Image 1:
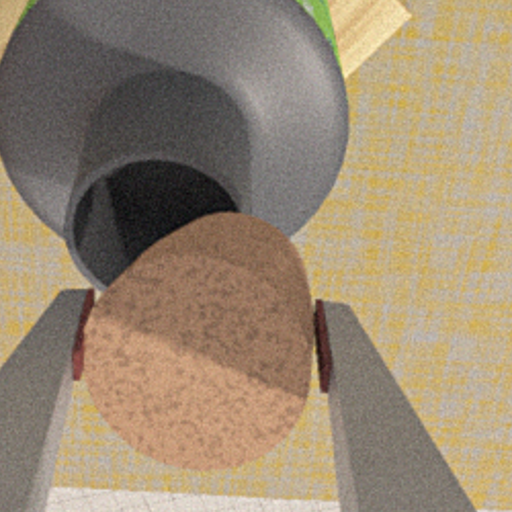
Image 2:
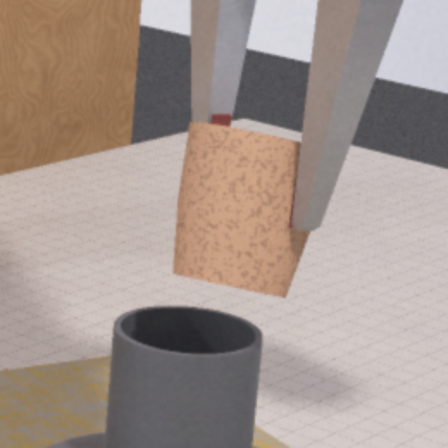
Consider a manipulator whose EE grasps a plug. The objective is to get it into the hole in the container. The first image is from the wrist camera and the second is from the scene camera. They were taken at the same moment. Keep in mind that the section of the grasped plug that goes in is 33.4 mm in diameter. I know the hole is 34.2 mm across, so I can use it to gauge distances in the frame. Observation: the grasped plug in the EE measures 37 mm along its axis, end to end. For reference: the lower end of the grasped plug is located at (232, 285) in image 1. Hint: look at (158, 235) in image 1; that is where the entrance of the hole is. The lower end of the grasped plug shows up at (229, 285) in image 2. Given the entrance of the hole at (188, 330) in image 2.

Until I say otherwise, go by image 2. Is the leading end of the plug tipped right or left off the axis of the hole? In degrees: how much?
left, 7 degrees
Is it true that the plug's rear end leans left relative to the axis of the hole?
no
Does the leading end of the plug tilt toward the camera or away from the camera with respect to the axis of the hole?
toward
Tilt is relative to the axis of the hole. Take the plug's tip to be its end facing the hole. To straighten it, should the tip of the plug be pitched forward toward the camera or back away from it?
The tip should be pitched back away from the camera.
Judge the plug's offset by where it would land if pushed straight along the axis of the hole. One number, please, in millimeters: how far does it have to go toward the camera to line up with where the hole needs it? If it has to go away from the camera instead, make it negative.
-12 mm
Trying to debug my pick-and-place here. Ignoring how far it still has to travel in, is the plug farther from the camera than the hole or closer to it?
Closer
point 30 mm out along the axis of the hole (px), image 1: (146, 329)
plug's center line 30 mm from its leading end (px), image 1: (202, 349)
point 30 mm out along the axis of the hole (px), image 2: (198, 215)
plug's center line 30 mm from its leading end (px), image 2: (255, 165)
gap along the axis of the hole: 16 mm
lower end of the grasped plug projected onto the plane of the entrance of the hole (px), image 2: (223, 349)
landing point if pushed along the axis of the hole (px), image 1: (233, 236)
